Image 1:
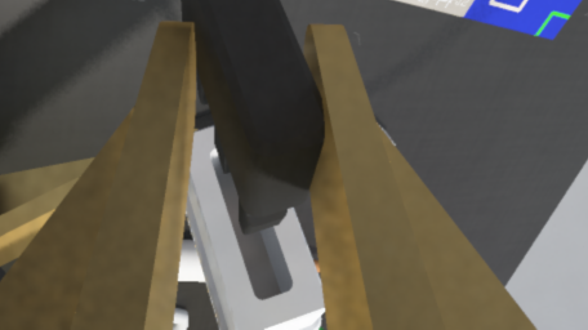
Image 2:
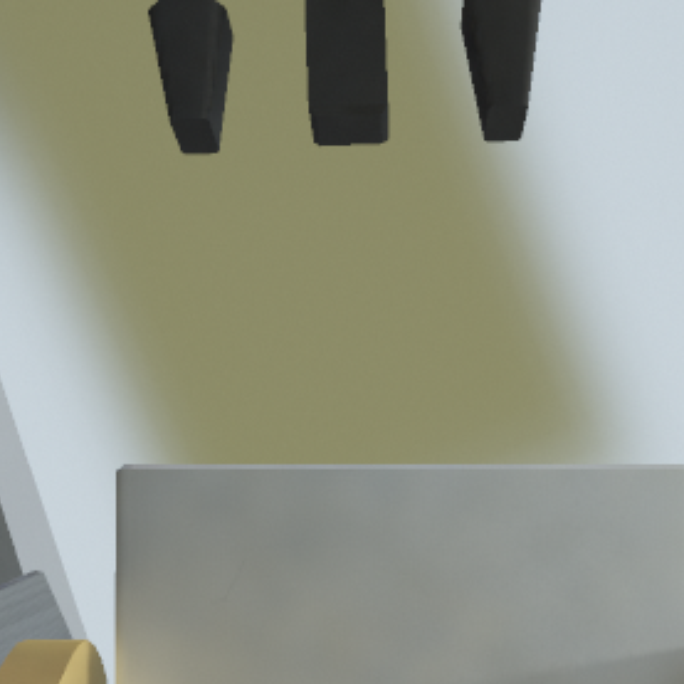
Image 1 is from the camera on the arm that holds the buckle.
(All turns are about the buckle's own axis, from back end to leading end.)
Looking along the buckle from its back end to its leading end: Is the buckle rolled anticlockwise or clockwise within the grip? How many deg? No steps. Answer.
19° anticlockwise
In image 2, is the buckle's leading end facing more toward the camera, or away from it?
toward
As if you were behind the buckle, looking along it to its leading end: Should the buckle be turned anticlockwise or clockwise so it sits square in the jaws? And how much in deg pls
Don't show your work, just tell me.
19° clockwise
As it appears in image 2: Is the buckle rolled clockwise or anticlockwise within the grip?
clockwise
